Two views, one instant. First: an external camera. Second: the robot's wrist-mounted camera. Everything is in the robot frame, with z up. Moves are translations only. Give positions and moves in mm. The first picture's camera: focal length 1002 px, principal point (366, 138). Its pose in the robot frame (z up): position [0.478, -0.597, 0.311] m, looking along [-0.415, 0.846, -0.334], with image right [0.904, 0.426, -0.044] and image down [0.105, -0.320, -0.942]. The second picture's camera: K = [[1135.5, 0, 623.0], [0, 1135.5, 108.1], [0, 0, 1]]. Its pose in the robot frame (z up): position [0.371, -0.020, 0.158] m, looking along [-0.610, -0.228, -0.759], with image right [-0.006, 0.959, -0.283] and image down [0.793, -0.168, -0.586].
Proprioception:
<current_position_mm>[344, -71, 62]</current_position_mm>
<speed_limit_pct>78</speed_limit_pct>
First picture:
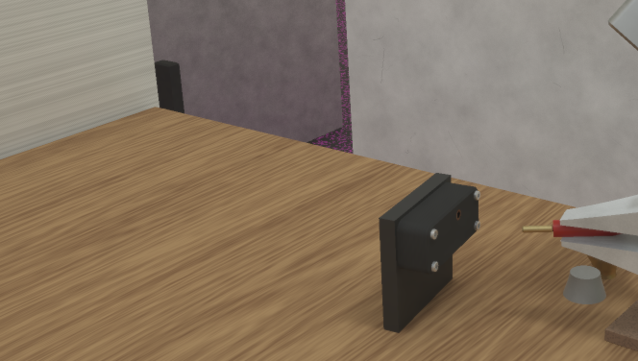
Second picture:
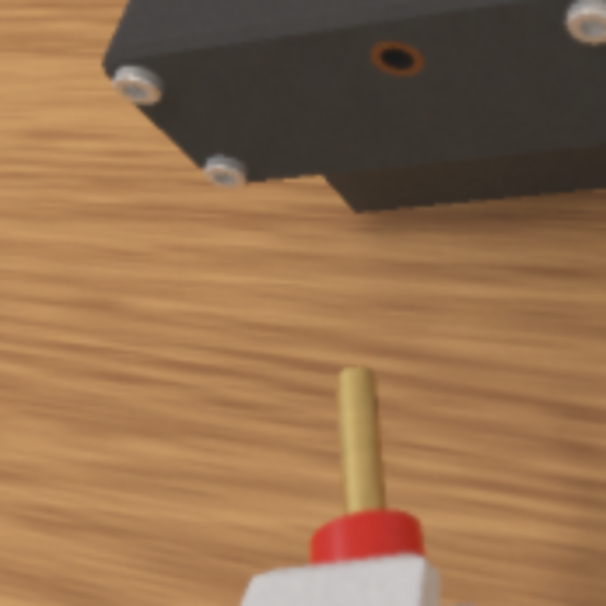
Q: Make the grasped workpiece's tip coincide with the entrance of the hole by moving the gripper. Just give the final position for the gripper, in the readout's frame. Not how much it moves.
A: [304, -70, 65]
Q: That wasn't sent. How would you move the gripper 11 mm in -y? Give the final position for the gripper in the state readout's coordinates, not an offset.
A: [344, -82, 62]
